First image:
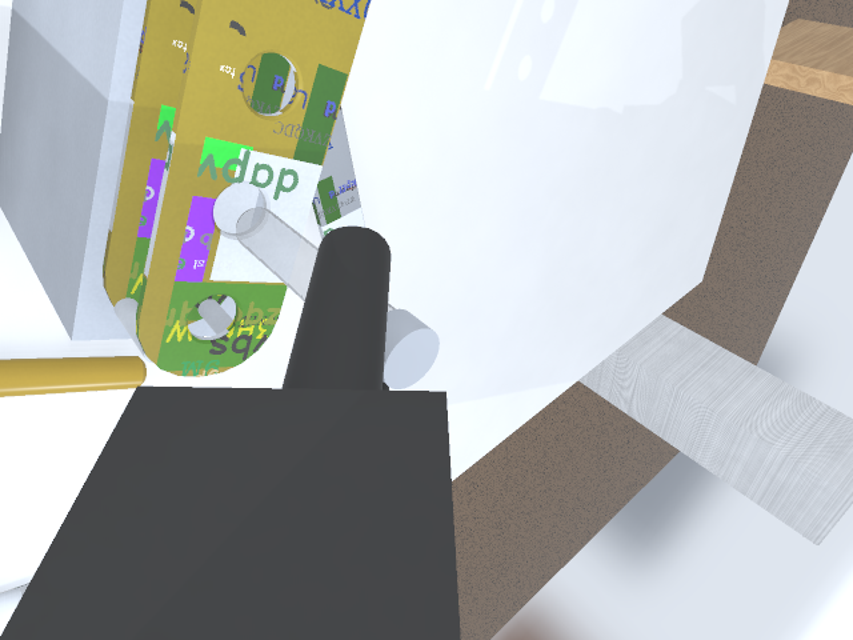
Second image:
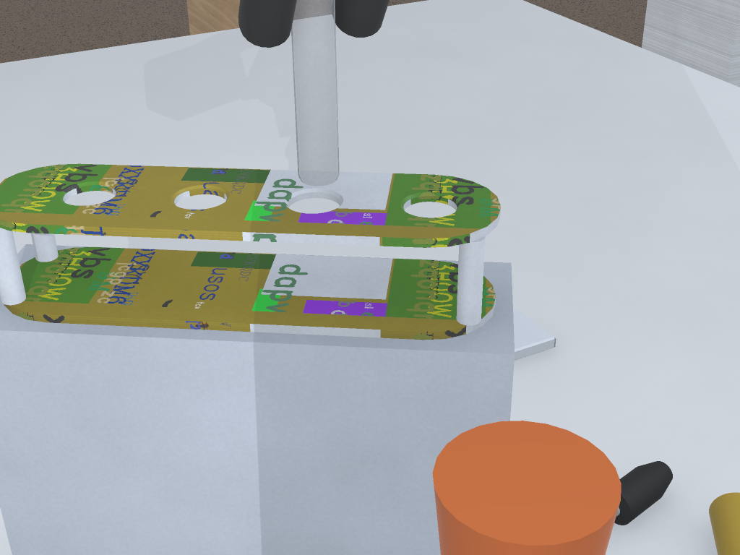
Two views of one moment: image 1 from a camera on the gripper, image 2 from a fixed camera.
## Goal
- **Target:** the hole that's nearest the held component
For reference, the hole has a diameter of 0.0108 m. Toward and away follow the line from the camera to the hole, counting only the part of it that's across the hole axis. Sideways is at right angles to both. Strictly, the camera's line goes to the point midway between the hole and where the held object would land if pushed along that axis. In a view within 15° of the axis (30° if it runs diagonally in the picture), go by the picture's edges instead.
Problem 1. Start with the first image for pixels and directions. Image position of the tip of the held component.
[254, 226]
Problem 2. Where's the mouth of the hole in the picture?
[242, 211]
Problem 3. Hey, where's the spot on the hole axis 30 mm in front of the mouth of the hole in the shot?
[325, 280]
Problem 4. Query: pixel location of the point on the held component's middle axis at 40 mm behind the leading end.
[380, 332]
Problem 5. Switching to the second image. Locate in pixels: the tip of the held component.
[318, 178]
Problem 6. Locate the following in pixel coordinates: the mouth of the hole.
[314, 200]
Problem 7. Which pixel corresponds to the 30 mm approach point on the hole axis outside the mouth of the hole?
[307, 57]
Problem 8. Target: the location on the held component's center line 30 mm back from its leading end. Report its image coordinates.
[313, 31]
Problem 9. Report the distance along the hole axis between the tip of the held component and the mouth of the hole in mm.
4.8 mm
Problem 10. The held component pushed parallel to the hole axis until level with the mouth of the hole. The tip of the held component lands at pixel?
[319, 199]
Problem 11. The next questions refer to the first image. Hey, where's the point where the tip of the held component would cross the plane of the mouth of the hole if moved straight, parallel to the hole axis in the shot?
[243, 216]
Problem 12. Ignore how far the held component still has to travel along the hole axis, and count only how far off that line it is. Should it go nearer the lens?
Yes
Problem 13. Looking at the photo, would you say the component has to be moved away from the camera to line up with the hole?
No
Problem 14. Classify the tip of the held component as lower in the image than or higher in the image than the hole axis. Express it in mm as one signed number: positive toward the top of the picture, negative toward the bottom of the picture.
-0.7
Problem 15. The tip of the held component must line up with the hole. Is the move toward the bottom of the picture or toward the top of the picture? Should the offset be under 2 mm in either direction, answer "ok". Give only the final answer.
ok
